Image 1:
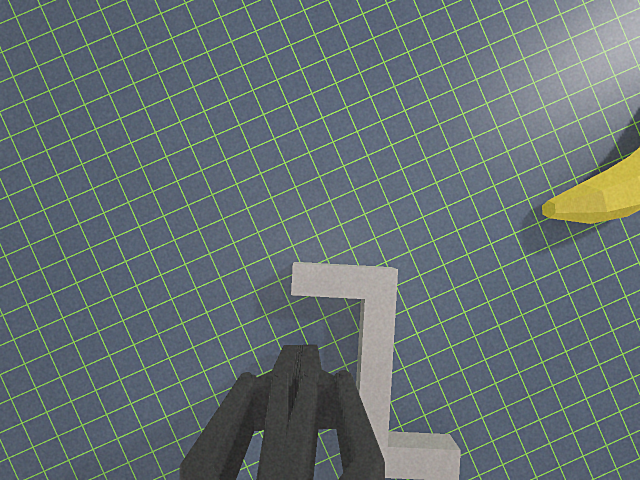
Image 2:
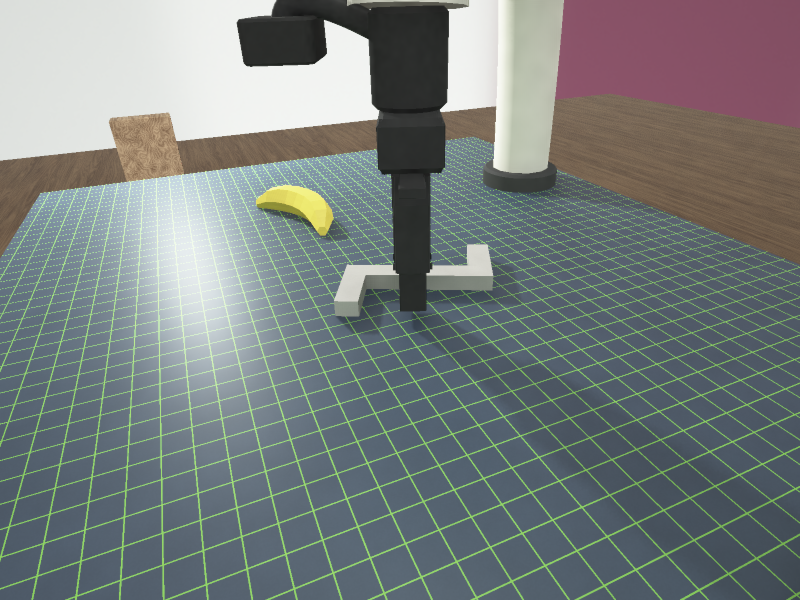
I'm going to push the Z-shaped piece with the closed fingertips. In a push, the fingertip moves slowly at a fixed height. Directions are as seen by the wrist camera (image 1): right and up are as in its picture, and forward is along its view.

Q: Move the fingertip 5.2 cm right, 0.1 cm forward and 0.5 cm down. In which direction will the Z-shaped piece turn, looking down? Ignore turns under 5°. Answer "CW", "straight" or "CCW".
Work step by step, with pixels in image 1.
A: The push goes from (300, 360) to (389, 368).
In image 1, it goes mostly right.
The center of mass is at (373, 367).
The push's line passes through the center of mass.
Pushing right, through the center of mass, slides it with almost no turn.
Answer: straight
